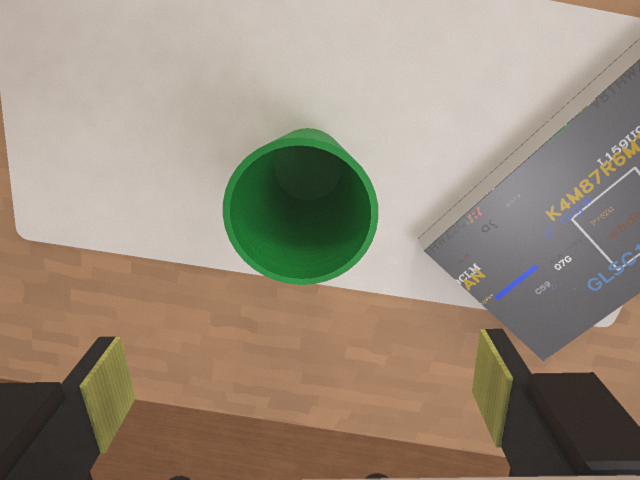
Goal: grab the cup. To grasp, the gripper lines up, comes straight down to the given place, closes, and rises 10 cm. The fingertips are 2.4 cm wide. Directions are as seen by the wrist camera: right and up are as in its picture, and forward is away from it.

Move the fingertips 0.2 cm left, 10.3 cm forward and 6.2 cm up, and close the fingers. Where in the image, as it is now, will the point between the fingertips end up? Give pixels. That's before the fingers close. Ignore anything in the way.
(305, 196)

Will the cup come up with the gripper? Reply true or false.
true

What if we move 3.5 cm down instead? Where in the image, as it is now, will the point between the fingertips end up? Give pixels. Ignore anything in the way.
(300, 477)

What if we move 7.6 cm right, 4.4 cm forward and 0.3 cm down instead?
(492, 342)

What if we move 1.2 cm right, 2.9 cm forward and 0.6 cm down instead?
(335, 357)

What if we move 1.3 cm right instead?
(342, 364)

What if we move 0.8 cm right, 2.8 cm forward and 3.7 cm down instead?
(325, 441)

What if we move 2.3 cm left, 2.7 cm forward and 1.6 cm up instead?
(242, 300)

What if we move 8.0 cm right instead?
(561, 364)
